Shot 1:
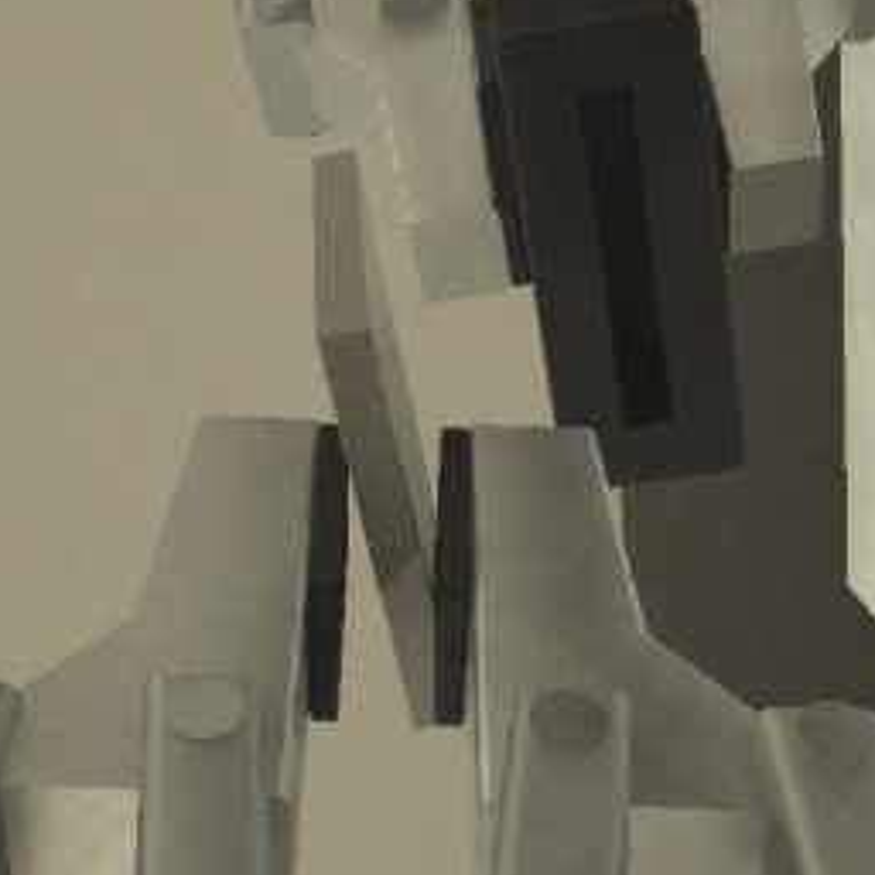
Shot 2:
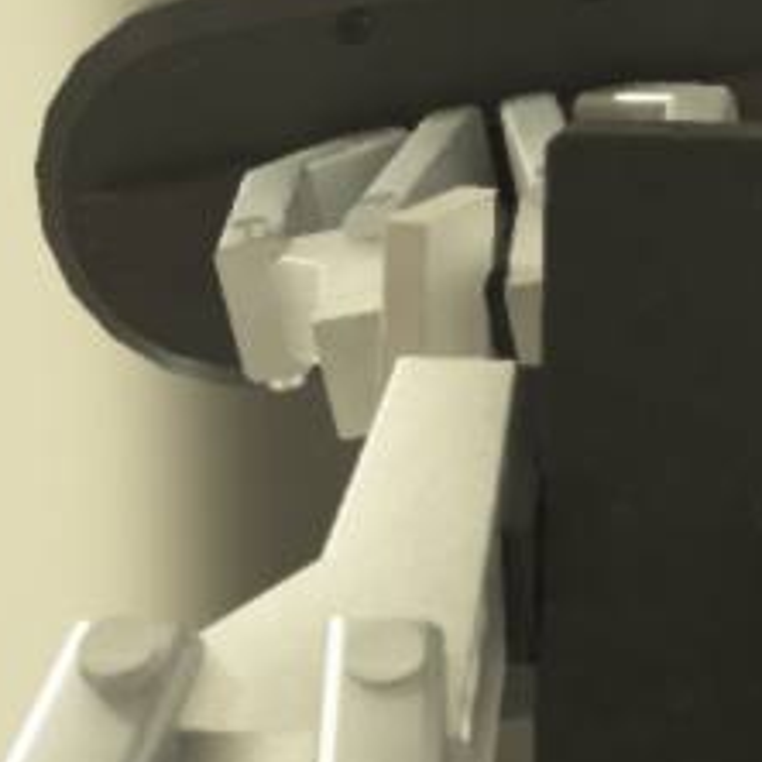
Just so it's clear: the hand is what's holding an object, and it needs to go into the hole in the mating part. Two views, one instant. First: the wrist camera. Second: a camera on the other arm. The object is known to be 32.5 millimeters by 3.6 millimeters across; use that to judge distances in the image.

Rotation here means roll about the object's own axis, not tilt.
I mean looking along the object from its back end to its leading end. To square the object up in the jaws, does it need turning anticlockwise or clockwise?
Clockwise

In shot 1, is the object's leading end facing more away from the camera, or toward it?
Away
